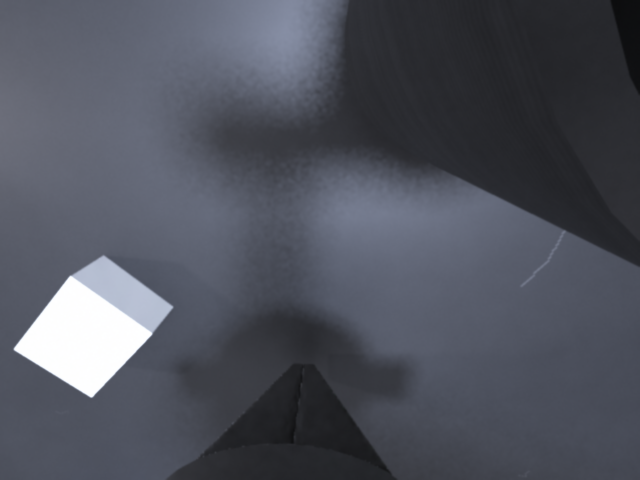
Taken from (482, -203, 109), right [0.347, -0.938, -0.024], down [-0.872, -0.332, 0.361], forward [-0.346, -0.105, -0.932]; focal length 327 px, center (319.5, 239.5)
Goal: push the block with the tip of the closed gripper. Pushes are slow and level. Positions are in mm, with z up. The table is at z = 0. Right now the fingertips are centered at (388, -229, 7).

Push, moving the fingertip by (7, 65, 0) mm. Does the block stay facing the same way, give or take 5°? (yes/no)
no

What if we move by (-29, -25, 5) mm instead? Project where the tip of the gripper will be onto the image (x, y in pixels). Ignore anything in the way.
(336, 452)
